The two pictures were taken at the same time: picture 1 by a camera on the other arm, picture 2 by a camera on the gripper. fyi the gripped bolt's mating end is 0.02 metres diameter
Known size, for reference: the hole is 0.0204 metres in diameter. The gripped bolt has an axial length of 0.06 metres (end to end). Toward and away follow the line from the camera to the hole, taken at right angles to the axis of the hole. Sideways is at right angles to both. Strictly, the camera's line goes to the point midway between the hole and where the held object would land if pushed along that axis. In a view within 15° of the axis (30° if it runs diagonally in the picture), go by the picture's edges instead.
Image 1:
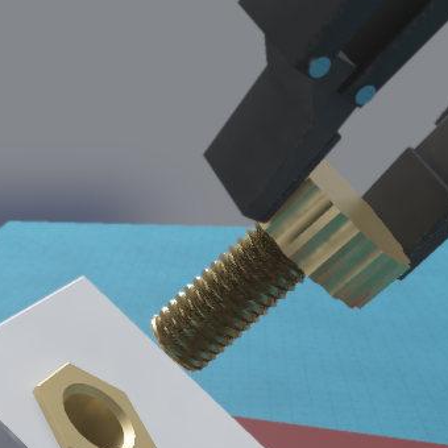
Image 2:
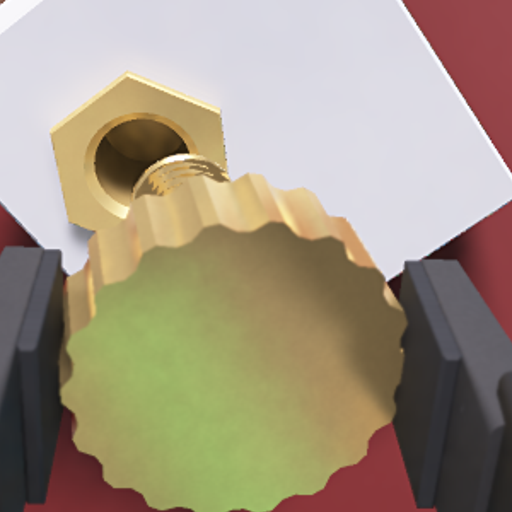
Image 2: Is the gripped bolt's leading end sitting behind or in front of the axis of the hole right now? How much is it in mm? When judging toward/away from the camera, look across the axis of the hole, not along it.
4.5 mm in front
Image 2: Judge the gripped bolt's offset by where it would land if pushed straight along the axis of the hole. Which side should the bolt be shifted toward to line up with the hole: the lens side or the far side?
the far side
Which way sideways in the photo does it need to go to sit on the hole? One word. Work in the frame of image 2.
left
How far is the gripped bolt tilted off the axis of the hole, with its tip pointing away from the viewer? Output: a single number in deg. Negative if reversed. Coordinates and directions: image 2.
-1
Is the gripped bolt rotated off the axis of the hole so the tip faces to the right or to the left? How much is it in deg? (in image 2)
7° left
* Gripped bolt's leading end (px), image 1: (175, 345)
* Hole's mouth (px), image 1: (99, 417)
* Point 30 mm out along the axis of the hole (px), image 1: (165, 345)
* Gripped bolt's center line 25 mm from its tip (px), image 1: (242, 285)
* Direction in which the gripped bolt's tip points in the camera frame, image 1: [-0.67, 0.64, 0.36]
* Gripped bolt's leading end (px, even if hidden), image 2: (184, 201)
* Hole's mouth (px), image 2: (142, 168)
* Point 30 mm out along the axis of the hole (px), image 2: (139, 228)
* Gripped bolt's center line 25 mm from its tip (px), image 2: (203, 264)
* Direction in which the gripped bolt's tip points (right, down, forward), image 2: [-0.20, -0.50, 0.85]
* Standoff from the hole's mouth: 27.5 mm
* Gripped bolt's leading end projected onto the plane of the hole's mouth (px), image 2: (182, 149)
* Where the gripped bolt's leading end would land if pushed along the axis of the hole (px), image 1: (115, 409)
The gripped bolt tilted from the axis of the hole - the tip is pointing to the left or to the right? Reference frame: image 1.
Left
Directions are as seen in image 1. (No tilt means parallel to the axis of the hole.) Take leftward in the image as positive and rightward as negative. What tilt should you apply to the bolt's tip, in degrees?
-5°
